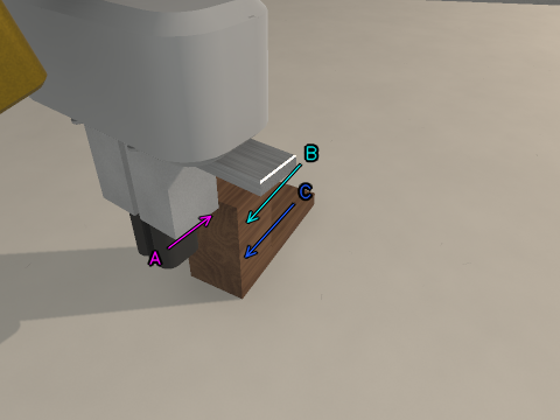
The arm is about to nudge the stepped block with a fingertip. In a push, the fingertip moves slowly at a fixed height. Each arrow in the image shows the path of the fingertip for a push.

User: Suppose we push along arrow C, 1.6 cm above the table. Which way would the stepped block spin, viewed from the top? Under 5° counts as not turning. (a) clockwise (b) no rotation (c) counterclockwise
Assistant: a
